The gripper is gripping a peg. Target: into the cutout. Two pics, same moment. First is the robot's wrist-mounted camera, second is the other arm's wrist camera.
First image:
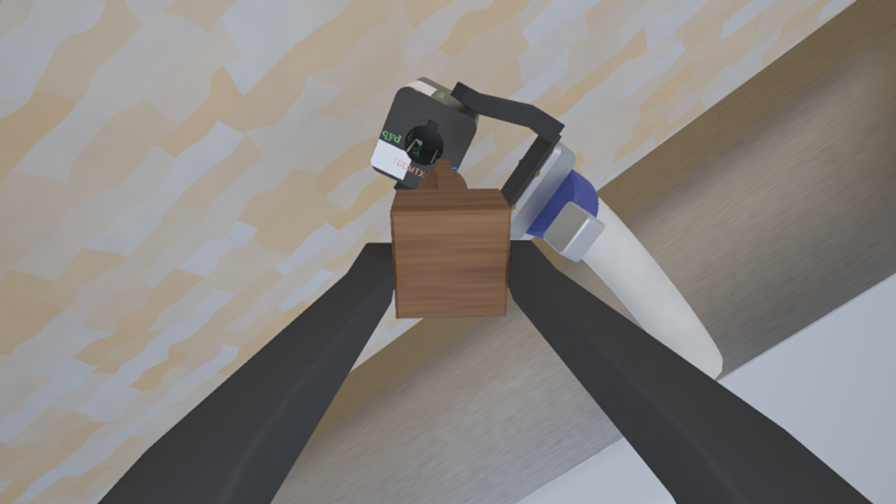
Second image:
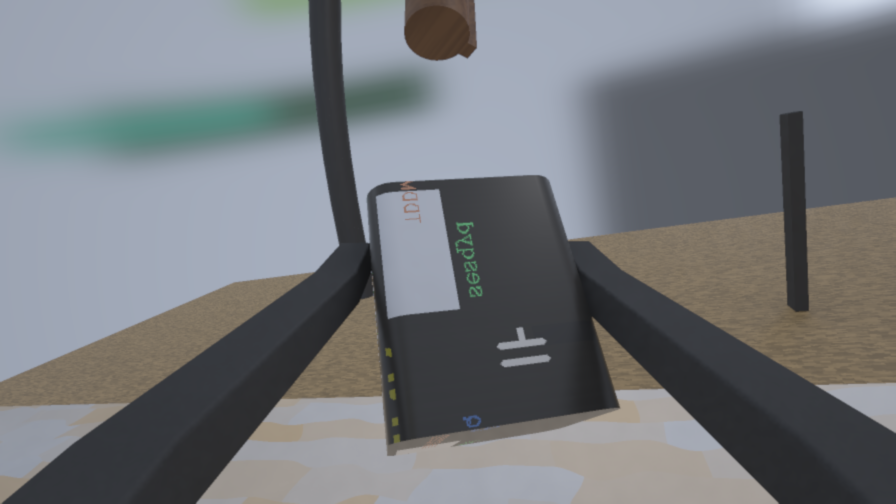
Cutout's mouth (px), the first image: [423, 145]
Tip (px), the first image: [442, 192]
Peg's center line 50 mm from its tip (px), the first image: [446, 225]
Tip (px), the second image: [437, 35]
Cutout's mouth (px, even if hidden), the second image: [454, 223]
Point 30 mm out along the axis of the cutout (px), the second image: [441, 151]
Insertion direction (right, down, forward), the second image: [0.15, 0.88, -0.44]
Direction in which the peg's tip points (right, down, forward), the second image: [0.01, 0.92, -0.39]
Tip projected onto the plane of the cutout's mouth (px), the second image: [469, 188]
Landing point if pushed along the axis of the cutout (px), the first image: [454, 157]

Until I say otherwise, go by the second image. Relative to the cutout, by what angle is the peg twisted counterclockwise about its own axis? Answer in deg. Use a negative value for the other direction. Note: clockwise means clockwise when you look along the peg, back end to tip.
+25

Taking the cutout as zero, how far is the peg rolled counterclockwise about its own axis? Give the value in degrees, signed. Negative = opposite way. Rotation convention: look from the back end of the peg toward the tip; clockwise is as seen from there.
+25

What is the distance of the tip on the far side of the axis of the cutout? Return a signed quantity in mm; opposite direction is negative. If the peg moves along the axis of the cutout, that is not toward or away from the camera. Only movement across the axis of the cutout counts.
-18.3

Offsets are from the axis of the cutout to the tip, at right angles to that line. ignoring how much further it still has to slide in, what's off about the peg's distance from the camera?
it's too close

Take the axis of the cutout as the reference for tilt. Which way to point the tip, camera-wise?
Toward the camera.

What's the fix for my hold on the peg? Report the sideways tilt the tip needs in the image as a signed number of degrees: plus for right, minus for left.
8°

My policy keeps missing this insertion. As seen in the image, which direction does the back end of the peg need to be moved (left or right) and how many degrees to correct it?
Left, 8 degrees

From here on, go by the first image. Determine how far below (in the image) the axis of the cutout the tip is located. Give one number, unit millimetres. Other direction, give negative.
+6.6

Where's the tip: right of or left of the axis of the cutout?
Right

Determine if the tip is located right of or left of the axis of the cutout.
Right

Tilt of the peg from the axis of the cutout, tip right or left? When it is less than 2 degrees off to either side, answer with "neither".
Left
